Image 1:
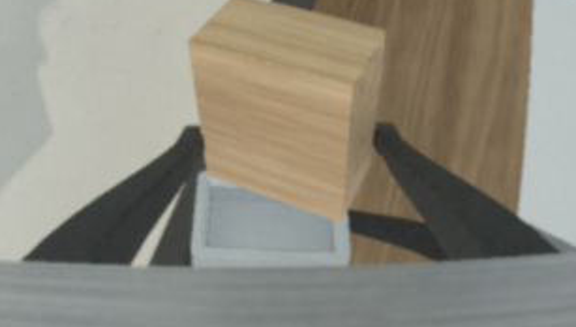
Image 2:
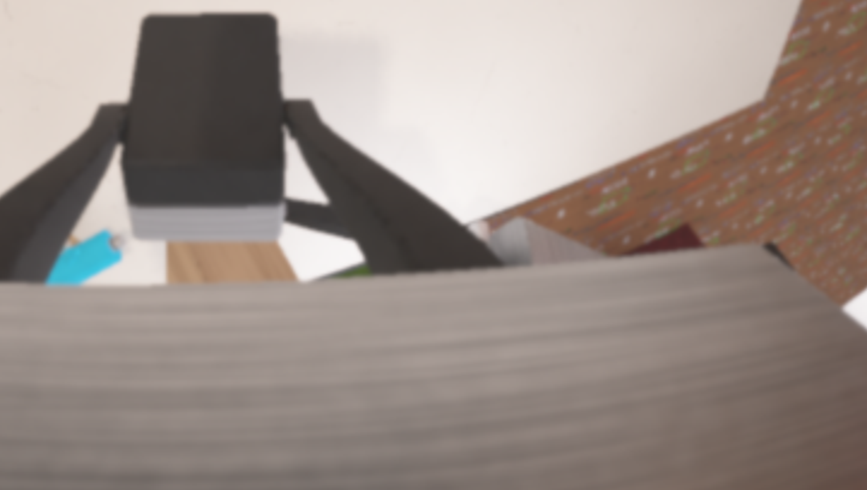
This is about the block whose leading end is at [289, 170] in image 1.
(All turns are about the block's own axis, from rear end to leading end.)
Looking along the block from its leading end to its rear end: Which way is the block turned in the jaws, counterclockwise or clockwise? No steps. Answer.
Counterclockwise
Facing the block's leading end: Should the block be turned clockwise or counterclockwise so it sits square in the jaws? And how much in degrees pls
25.6 degrees clockwise
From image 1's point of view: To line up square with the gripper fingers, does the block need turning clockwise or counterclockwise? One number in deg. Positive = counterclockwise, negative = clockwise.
25.6
